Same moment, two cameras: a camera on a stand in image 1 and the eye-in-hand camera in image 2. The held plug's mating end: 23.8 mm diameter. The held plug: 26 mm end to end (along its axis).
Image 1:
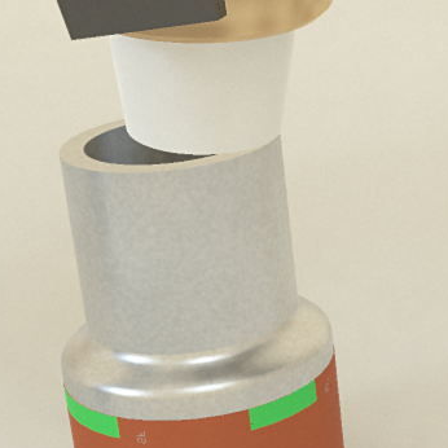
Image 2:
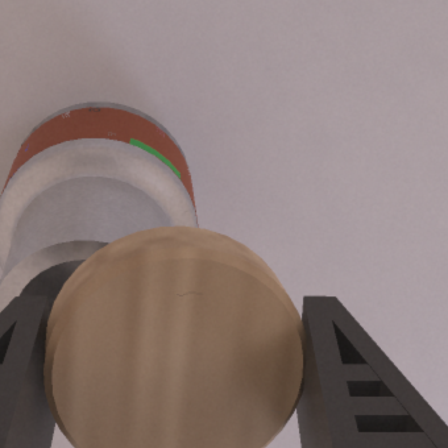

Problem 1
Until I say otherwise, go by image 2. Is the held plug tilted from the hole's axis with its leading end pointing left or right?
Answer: Left
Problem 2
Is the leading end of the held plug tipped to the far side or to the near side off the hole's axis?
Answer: Far side
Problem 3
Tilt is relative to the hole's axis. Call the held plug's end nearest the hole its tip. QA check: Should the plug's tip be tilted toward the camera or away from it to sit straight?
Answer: The tip should be tilted 7° toward the camera.
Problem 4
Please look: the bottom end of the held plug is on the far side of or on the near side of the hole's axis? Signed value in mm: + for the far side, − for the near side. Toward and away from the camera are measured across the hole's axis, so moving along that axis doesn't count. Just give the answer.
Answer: -9
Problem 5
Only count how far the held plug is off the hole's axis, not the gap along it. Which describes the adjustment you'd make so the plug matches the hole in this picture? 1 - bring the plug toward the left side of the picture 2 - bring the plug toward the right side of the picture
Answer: 1
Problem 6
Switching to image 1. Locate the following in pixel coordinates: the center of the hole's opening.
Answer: (170, 139)
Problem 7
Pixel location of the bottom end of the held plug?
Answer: (205, 124)
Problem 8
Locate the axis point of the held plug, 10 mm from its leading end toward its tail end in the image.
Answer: (203, 51)
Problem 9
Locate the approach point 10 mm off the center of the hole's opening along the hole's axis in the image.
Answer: (160, 69)
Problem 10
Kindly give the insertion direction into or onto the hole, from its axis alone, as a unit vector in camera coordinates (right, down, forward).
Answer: [0.07, 0.92, 0.38]
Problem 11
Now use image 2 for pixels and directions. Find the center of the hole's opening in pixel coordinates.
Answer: (87, 325)
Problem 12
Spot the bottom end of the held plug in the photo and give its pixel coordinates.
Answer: (158, 293)
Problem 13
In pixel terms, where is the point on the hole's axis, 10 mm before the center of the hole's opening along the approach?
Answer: (84, 360)
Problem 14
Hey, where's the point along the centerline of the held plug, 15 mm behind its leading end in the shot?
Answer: (169, 336)
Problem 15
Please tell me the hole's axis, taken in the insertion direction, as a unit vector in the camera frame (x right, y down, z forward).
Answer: [-0.06, -0.48, 0.88]
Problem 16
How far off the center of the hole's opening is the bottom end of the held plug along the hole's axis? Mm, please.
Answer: 5 mm
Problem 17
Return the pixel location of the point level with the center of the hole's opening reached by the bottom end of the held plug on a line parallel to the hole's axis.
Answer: (158, 277)
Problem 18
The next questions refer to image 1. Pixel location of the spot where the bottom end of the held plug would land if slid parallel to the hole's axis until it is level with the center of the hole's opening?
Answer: (209, 161)
